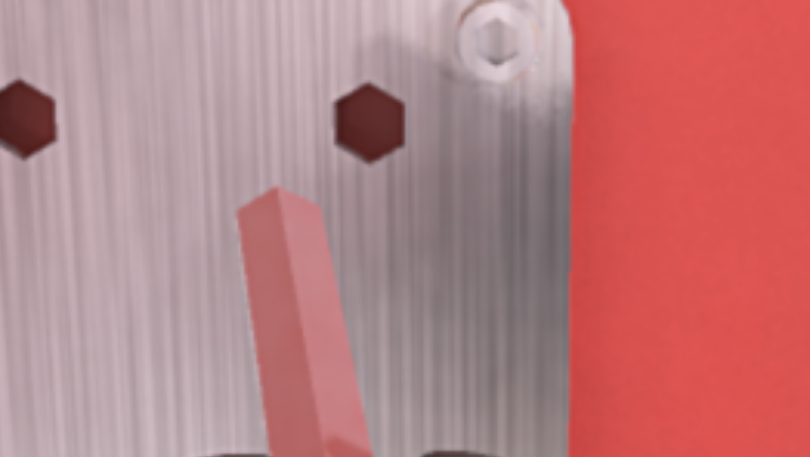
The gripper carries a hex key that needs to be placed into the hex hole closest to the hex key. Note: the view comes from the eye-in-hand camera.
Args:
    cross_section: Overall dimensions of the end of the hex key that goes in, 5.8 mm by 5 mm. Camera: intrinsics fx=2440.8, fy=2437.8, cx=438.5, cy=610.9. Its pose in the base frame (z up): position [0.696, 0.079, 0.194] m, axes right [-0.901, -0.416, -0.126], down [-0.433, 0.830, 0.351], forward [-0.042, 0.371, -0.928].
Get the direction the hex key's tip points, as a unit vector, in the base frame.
[0.31, -0.08, -0.95]

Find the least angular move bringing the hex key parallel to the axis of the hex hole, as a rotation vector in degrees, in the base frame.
[5, 18, 0]

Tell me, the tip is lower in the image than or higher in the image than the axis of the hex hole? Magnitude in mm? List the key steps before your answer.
Tip at (278,228), hex hole at (368,123)
Gap along the axis ≈ 43.6 mm
Pushed straight in, it lands at (384,111)
Its miss has a component of 12.5 px up in the image
Scale that way ≈ 13.08 px/mm
Offset = 12.5 / 13.08 = 1.0 mm
So: 1.0 mm higher

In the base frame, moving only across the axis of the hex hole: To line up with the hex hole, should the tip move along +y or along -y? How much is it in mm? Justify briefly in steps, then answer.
Move right ≈ -1.2 mm, along [-0.91, -0.42, 0.00]
Move down in the image ≈ 1.0 mm, along [-0.42, 0.91, 0.00]
y: -1.2 × -0.42 + 1.0 × 0.91 = 1.4 mm
So: 1.4 mm +y

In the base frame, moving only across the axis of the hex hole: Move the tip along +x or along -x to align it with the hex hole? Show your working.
Move right ≈ -1.2 mm, along [-0.91, -0.42, 0.00]
Move down in the image ≈ 1.0 mm, along [-0.42, 0.91, 0.00]
x: -1.2 × -0.91 + 1.0 × -0.42 = 0.7 mm
So: +x

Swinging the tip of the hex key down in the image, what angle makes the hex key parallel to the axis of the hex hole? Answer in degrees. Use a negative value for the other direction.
12

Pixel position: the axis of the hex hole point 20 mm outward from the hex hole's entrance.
(324,171)

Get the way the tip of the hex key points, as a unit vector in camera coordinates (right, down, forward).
[-0.12, -0.54, 0.83]

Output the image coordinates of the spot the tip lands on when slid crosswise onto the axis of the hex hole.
(258,243)
